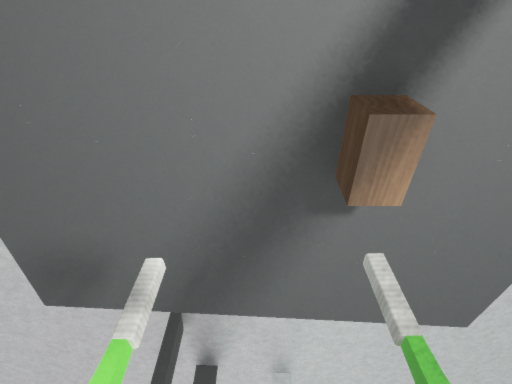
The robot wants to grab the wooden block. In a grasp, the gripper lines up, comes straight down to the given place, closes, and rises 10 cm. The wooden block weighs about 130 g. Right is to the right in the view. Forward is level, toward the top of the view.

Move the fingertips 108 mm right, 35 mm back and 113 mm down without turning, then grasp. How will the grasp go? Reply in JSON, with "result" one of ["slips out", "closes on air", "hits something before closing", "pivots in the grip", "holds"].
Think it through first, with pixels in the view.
Open fingertips: (341, 182) and (441, 179)
Their height above the table: 61 mm
Way in: clear.
Between the pads: nothing. They close 10 mm short of it.
Answer: {"result": "closes on air"}

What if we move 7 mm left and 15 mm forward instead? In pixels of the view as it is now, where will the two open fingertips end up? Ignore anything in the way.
(138, 237) and (353, 232)

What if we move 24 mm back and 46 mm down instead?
(194, 229) and (329, 225)

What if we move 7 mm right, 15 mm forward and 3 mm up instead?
(172, 243) and (394, 238)

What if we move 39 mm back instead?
(179, 313) and (345, 311)
